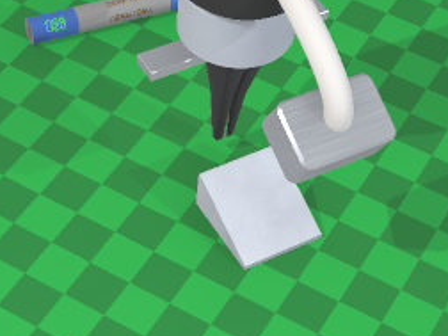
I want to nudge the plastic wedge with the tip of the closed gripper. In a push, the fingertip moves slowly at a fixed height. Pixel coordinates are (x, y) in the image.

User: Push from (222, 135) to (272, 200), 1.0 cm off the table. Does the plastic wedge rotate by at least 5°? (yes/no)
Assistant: yes

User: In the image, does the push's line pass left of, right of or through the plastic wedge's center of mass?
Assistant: Right of it

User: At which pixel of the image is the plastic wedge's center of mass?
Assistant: (253, 201)
